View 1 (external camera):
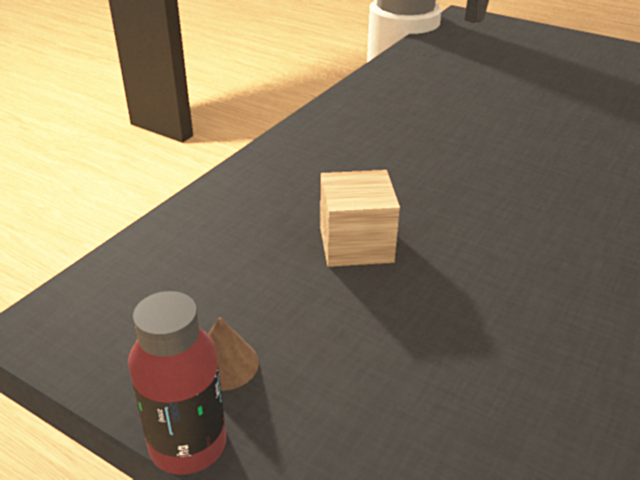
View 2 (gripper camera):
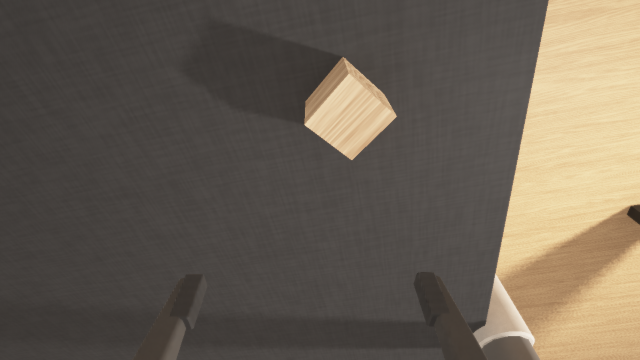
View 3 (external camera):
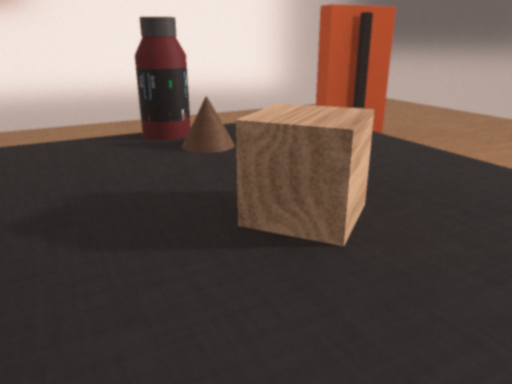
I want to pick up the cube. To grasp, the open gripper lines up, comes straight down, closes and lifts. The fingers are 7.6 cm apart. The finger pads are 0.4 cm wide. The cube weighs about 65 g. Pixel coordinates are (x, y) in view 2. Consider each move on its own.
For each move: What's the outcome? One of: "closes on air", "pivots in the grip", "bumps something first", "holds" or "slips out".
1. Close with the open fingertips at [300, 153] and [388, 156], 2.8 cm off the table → closes on air
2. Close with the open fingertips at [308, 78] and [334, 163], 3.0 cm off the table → slips out
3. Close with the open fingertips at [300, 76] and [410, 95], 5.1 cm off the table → closes on air
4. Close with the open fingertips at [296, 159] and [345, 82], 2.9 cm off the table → bumps something first
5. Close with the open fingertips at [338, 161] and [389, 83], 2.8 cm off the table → holds
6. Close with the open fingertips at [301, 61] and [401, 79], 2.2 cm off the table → slips out
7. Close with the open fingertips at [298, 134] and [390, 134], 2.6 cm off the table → slips out
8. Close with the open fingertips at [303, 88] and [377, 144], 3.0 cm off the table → holds
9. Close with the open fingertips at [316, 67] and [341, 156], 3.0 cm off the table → slips out
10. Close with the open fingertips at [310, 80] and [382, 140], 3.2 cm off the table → holds
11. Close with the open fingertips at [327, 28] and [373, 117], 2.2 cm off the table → bumps something first
